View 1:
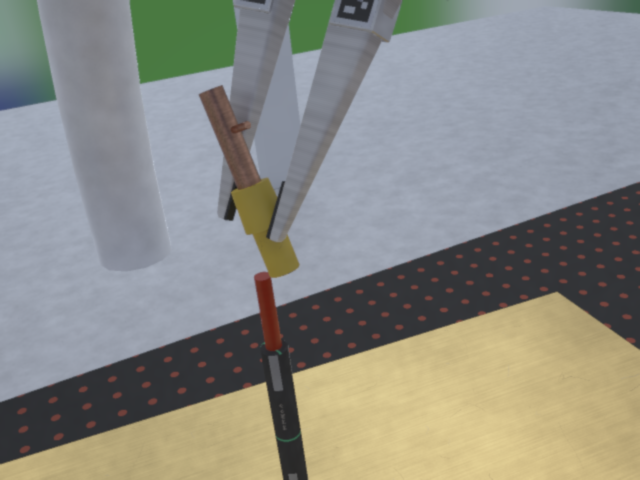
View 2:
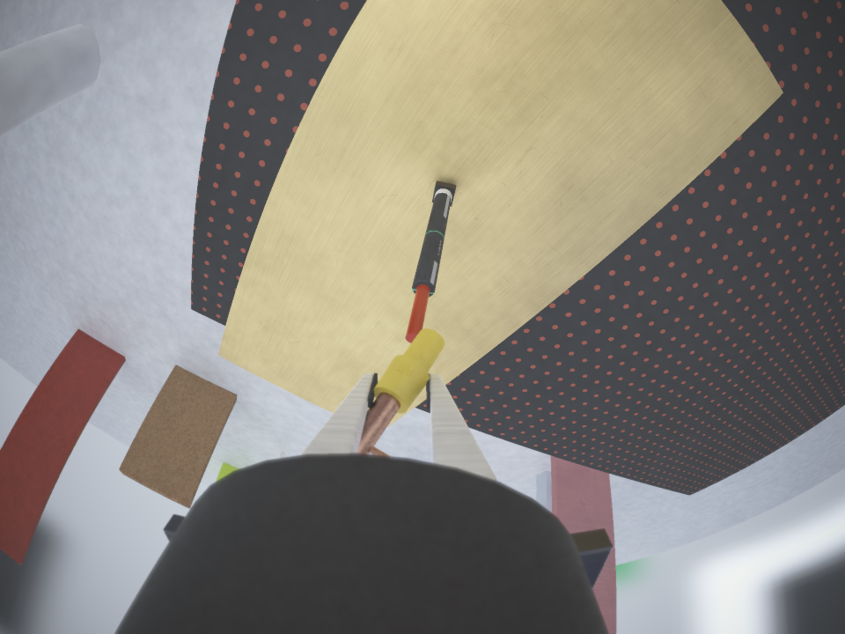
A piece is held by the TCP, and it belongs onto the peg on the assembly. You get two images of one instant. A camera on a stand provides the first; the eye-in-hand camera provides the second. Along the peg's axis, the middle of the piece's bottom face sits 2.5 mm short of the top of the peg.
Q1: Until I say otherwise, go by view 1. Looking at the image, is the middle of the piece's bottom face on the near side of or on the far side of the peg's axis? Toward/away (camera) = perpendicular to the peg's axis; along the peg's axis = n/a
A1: near side

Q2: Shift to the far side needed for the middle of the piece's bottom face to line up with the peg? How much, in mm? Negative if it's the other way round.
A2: 3.5

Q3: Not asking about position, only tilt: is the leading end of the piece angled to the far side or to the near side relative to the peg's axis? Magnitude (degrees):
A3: near side, 14°

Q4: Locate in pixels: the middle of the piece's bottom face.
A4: (285, 271)

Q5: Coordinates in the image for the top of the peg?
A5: (262, 276)

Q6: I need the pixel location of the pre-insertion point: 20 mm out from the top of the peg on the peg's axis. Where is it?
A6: (254, 228)

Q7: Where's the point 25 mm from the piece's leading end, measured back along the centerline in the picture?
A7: (259, 209)

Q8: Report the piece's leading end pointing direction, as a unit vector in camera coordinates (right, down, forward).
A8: [0.36, 0.91, 0.23]

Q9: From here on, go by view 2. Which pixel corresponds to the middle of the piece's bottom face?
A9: (432, 339)

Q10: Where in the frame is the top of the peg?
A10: (412, 338)

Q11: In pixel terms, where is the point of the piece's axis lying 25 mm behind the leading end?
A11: (402, 382)

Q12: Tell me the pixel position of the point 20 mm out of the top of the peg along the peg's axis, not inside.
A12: (405, 375)

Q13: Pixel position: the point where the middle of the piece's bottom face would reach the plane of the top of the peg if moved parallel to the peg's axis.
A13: (432, 334)

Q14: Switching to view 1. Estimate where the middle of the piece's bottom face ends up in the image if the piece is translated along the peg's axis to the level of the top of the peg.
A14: (286, 276)
